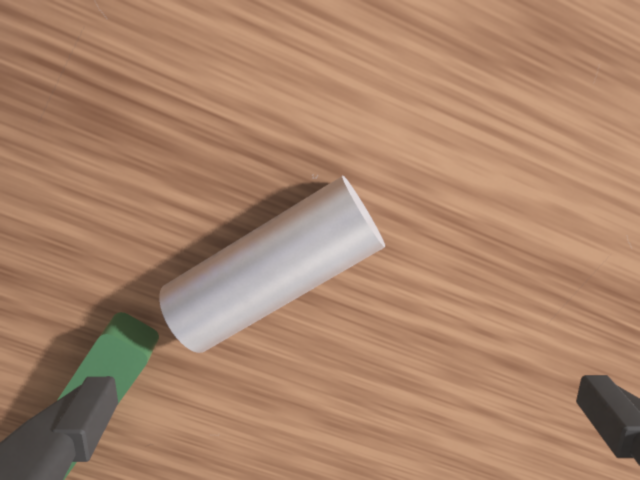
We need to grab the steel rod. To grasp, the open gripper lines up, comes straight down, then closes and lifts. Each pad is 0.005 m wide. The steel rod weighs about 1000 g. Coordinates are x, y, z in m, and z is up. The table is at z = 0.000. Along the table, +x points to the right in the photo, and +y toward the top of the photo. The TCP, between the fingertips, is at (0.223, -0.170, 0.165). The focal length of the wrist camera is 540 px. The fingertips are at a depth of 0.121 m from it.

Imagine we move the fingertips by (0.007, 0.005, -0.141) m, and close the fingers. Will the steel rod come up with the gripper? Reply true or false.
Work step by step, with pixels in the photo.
Open fingertips: (230, 193) and (452, 194)
Their height above the table: 0.024 m
Way in: clear.
The fingers overlap it by 0.013 m from their tips.
They meet a corner or a slope.
That's too steep for friction to hold.
Answer: false

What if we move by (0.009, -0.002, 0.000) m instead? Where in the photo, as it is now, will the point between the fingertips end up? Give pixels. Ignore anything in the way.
(387, 395)

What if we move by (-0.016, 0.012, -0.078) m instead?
(287, 224)

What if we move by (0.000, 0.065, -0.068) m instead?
(337, 67)
